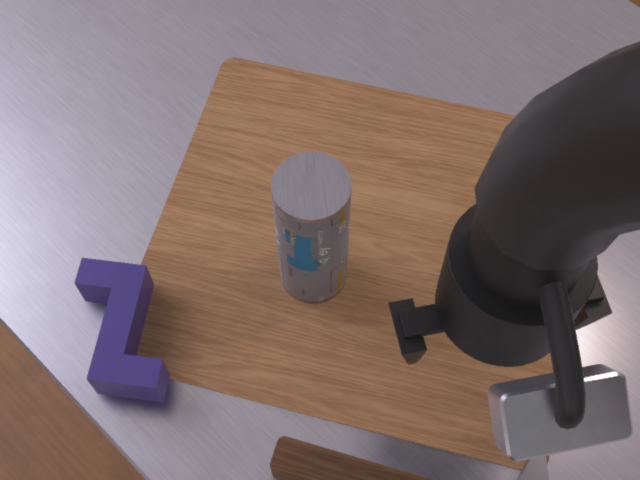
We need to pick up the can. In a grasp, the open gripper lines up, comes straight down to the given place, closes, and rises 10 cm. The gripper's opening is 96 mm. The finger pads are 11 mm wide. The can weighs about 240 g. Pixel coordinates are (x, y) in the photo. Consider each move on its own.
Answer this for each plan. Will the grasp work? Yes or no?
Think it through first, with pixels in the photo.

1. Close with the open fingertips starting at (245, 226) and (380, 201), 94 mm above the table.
Way in: clear.
The fingers overlap it by 40 mm from their tips.
Width at the pads: 52 mm
Once gripped, the pads press on it head-on.
Weight: about 240 g
Center of mass: (312, 233), 1 mm horizontally from the middle of where it's gripped
The pads can hold that.
Answer: Yes

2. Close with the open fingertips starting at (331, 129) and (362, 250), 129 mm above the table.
Way in: clear.
The fingers overlap it by 5 mm from their tips.
They only catch its edge, so the first finger pushes it aside.
Answer: No

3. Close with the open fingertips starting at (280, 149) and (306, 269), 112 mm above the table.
Way in: clear.
The fingers overlap it by 22 mm from their tips.
Width at the pads: 50 mm
Once gripped, the pads press on it about 5° from head-on.
Weight: about 240 g
Center of mass: (312, 233), 13 mm horizontally from the middle of where it's gripped
The pads can hold that.
Answer: Yes

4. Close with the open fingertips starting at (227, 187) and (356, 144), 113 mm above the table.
Way in: clear.
The fingers overlap it by 21 mm from their tips.
They only catch its edge, so the first finger pushes it aside.
Answer: No

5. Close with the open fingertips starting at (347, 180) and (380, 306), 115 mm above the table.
Way in: a finger hits the can at (343, 165).
Answer: No

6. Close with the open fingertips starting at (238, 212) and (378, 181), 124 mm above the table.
Way in: clear.
The fingers overlap it by 10 mm from their tips.
Width at the pads: 52 mm
Once gripped, the pads press on it head-on.
Weight: about 240 g
Center of mass: (312, 233), 3 mm horizontally from the middle of where it's gripped
The pads can hold that.
Answer: Yes

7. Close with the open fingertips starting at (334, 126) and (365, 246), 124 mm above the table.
Way in: clear.
The fingers overlap it by 10 mm from their tips.
They meet a corner or a slope.
That's too steep for friction to hold.
Answer: No

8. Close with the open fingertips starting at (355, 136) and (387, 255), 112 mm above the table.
Way in: clear.
Between the pads: nothing. They close 8 mm to the side of it.
Answer: No
